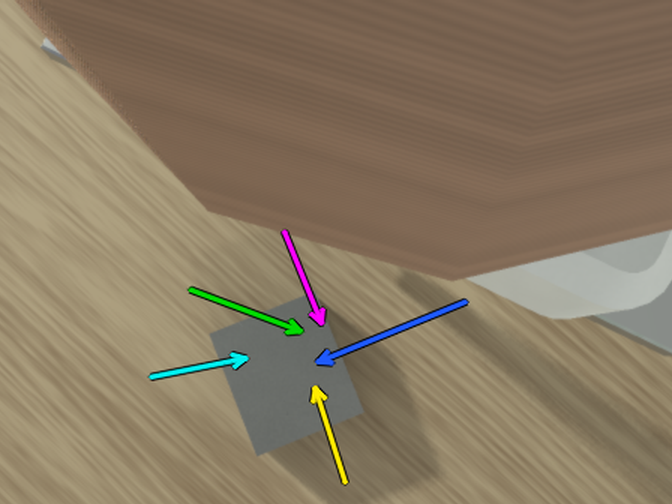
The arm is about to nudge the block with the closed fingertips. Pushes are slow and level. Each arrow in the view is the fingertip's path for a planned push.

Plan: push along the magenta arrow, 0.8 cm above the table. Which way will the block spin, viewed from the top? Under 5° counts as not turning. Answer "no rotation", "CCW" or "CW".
CW

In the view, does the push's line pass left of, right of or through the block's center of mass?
Right of it

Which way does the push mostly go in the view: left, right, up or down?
down

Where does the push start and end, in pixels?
From [284, 232] to [321, 323]
